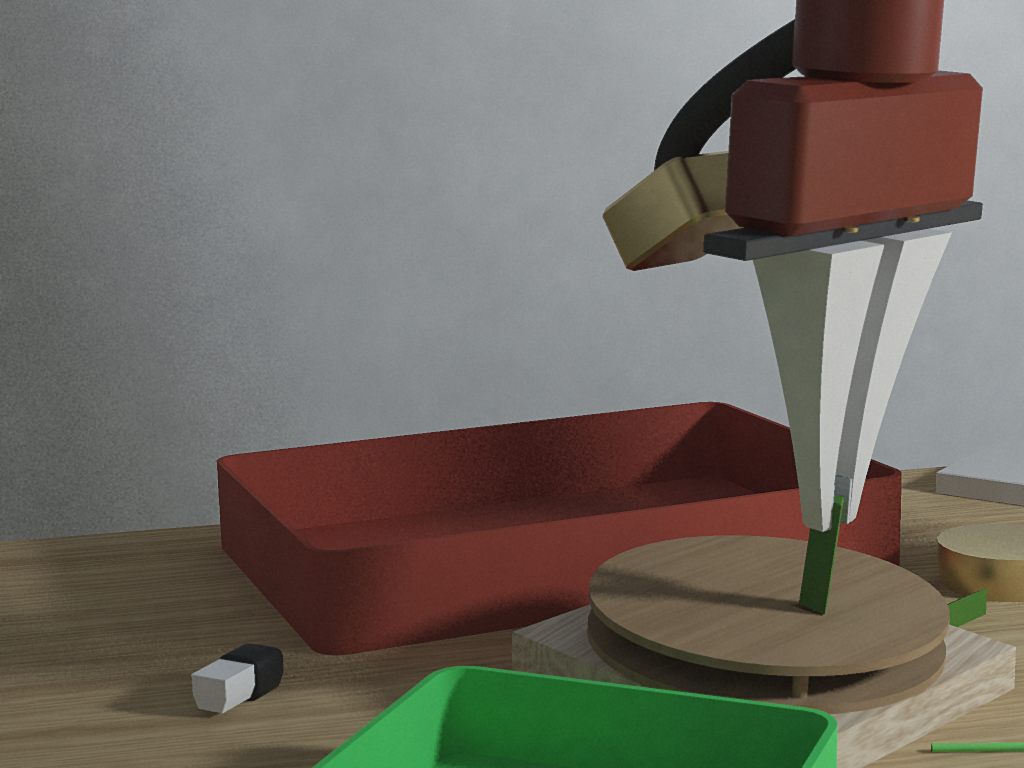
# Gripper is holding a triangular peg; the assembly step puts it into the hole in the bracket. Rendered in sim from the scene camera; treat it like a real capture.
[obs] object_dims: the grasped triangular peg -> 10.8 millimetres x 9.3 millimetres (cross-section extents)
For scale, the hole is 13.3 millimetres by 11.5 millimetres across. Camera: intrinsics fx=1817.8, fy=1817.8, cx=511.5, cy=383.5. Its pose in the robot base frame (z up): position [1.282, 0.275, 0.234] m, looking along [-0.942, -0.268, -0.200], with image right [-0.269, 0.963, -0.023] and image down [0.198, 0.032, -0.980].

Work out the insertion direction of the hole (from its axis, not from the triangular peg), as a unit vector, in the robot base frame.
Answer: [-0.04, -0.07, -1.00]
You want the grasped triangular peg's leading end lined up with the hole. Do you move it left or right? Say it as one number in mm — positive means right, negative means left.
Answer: -1.5
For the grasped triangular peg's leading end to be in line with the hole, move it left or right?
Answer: left
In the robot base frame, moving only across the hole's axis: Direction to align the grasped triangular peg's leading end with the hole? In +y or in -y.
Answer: -y
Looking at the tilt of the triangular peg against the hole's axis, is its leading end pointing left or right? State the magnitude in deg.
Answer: left, 4.0°
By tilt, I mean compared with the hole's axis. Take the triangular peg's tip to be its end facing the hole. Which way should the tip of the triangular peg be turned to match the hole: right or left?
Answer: Right
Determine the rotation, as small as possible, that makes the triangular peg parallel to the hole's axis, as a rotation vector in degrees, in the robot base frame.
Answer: [4, -1, 0]
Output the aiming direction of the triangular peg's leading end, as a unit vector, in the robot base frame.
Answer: [-0.05, -0.14, -0.99]
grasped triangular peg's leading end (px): (816, 608)
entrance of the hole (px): (812, 607)
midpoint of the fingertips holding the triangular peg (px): (829, 524)
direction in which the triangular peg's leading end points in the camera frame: [-0.09, 0.96, 0.28]
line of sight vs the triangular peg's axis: 68.0°
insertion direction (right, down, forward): [-0.03, 0.97, 0.25]
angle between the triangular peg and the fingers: 4.1°
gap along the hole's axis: 0.4 mm
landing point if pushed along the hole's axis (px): (816, 609)
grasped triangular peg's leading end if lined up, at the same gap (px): (812, 606)
